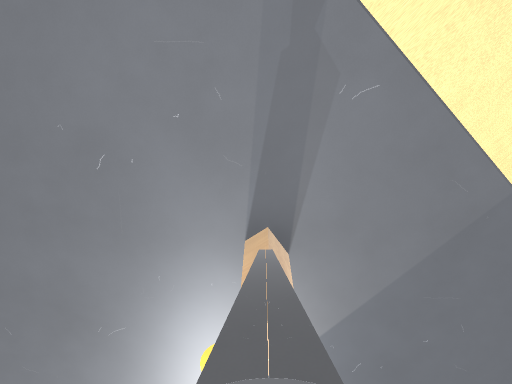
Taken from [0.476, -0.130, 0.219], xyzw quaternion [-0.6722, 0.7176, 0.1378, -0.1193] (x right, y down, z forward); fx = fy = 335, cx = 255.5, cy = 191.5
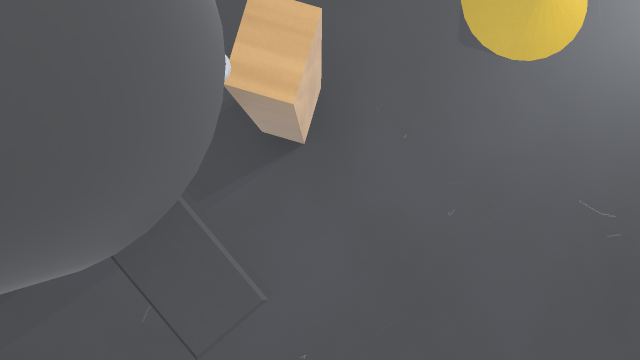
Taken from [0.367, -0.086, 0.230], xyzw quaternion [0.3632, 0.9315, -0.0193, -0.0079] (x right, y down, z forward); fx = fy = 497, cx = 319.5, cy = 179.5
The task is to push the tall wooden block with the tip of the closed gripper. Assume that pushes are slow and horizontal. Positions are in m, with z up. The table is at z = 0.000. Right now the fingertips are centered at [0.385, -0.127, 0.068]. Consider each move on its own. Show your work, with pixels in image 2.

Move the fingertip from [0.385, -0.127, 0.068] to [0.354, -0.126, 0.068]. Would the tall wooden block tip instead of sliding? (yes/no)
Center of mass: [284, 85]
Path: [195, 146] to [267, 85]
The push is 0.068 m up, and the edge of the base is 0.017 m past the center of mass.
Tipping takes table friction over about 0.2, and most tables have more.
Answer: yes

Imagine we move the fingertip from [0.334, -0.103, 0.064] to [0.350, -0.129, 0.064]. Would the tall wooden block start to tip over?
Center of mass: [284, 85]
Path: [358, 99] to [270, 73]
The push is 0.064 m up, and the edge of the base is 0.010 m past the center of mass.
Tipping takes table friction over about 0.2, and most tables have more.
Answer: Yes.
